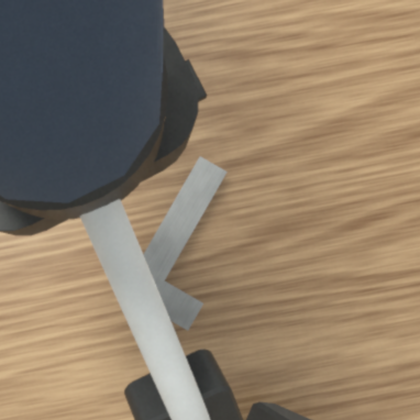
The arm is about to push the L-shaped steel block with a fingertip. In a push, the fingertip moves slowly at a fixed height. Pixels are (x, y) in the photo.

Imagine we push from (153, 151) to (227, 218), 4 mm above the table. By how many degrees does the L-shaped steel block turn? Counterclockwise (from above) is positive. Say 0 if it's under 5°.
-36
